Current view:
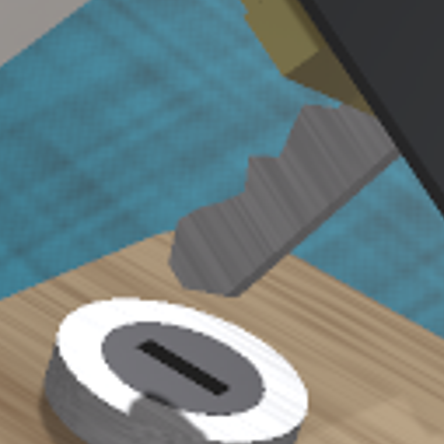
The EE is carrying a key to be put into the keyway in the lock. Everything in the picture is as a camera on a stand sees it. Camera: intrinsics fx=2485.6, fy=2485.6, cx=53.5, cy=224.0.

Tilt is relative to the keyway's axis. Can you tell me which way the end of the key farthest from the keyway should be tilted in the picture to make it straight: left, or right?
Left

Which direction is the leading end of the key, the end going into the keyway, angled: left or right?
left

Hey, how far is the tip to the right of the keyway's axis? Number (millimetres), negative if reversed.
-2

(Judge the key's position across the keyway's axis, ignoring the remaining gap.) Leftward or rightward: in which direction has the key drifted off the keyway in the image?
Leftward

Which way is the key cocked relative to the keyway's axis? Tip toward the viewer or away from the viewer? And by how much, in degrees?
Away, 4°

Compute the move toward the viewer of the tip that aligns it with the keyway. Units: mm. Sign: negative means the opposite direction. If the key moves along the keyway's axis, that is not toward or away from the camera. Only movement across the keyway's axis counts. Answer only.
0

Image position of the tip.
(183,276)

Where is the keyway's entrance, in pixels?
(183,367)

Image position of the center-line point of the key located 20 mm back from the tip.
(347,129)

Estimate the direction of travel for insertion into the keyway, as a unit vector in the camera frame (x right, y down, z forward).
[-0.25, 0.86, 0.44]

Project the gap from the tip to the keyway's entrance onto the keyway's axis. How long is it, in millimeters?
8 mm

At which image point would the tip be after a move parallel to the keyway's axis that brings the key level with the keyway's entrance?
(156,356)
